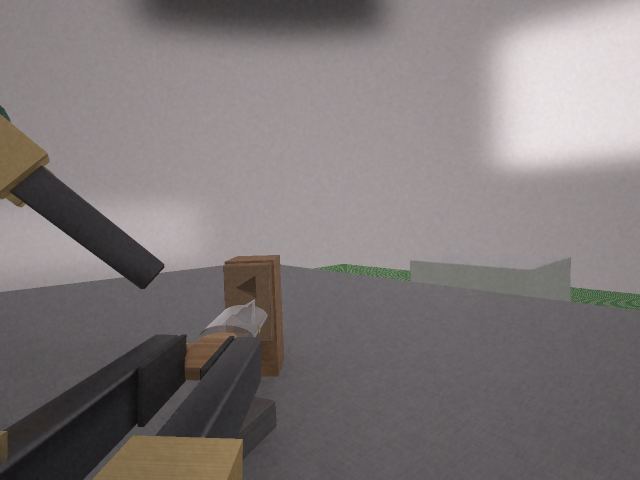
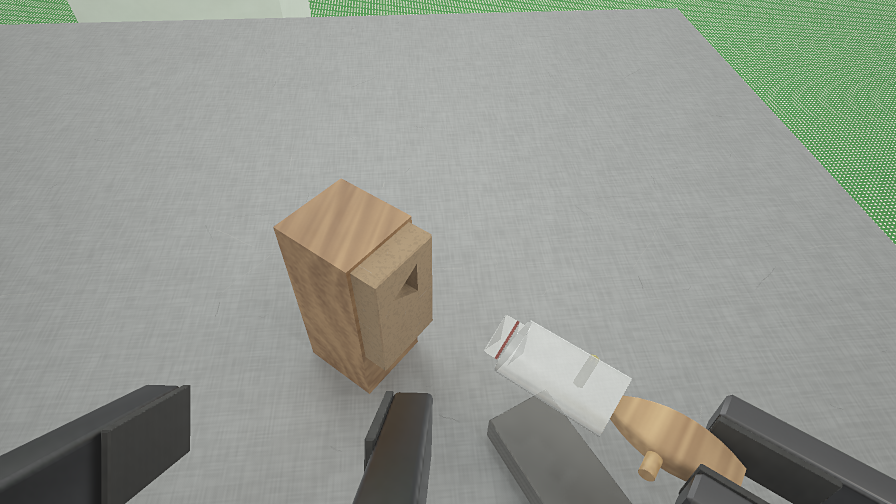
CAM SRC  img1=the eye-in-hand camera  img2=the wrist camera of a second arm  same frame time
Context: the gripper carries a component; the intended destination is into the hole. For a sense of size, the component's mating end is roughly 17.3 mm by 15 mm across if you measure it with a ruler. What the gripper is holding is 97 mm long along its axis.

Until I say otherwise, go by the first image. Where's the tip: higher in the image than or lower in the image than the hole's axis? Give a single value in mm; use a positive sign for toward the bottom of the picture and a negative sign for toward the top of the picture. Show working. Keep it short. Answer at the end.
Tip at (247, 311), hole at (249, 287)
Gap along the axis ≈ 40.0 mm
Pushed straight in, it lands at (258, 298)
Its miss has a component of 11.3 px toward the bottom of the picture
Scale that way ≈ 1.28 px/mm
Offset = 11.3 / 1.28 = 8.8 mm
Answer: +8.8
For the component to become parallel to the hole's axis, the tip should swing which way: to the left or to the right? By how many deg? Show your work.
Tip at (247, 311)
50 mm back along its center line: (227, 336)
If it were straight, that would be at (227, 336)
The difference has a component of 0.0 px to the right
At about 1.89 px/mm, that's 0.0 / 1.89 = 0.0 mm
Its rear end leans asin(0.0 / 50) = 0° that way
Answer: 0°
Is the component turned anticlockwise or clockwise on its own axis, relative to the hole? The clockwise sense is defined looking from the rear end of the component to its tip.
clockwise
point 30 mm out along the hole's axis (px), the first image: (240, 295)
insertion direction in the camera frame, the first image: [0.01, -0.06, 1.00]
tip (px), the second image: (496, 335)
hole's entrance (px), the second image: (409, 285)
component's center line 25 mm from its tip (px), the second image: (550, 367)
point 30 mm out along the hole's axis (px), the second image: (468, 320)
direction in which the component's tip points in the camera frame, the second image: [-0.80, -0.44, 0.39]
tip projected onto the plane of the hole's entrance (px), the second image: (420, 288)
